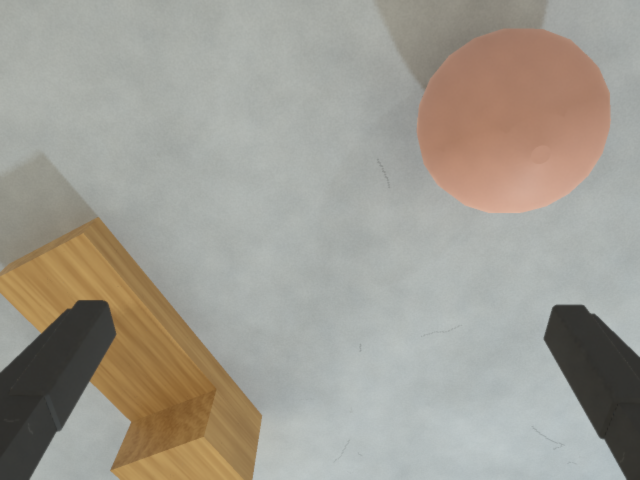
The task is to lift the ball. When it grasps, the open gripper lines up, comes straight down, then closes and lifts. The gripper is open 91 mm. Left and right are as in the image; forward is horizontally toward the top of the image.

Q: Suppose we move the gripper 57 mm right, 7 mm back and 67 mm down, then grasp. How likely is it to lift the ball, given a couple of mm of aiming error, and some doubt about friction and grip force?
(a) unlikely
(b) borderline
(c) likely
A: a

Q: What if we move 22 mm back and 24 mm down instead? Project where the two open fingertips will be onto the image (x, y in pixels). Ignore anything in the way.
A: (163, 325) and (495, 328)

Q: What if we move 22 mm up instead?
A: (65, 395) and (595, 402)

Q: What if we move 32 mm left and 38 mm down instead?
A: (51, 230) and (376, 233)
